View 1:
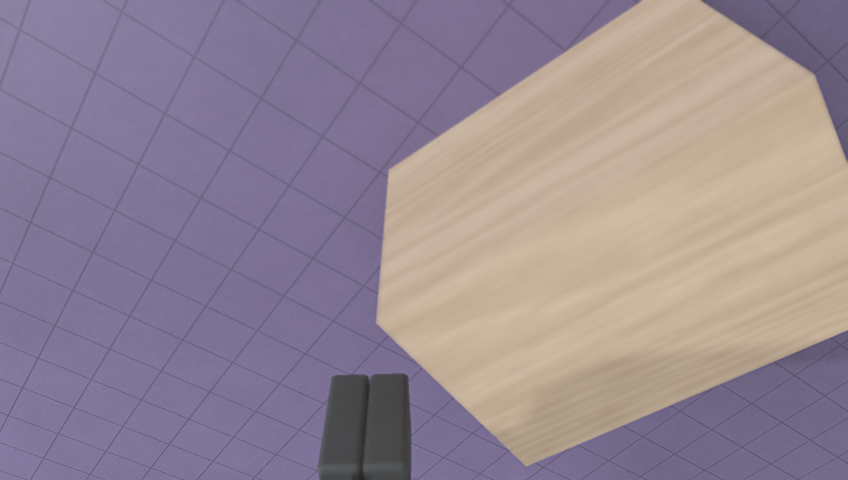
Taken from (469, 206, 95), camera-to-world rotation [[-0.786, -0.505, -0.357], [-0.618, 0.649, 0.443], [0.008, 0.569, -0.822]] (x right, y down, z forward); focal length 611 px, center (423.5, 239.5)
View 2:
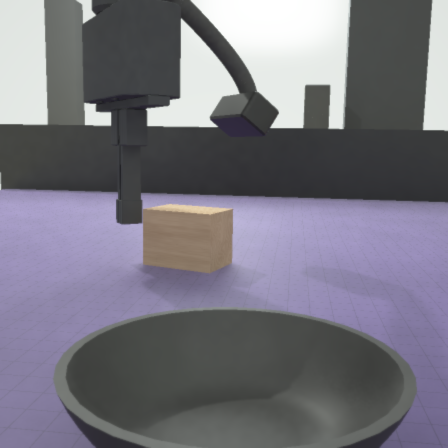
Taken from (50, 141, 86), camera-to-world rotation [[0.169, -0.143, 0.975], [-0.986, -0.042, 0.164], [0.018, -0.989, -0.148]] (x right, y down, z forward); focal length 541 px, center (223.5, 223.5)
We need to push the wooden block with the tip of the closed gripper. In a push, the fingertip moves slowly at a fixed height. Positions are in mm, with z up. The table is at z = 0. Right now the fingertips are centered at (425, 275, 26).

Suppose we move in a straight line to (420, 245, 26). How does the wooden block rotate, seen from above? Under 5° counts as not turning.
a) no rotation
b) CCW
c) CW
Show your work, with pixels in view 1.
The push goes from (373, 406) to (514, 313).
In view 1, it goes mostly right.
The center of mass is at (598, 226). Projected to the push's height, it's at (609, 252).
The push's line passes through the center of mass.
Pushing right, through the center of mass, slides it with almost no turn.
Answer: a

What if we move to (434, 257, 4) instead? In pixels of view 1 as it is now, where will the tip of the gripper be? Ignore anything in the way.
(397, 234)
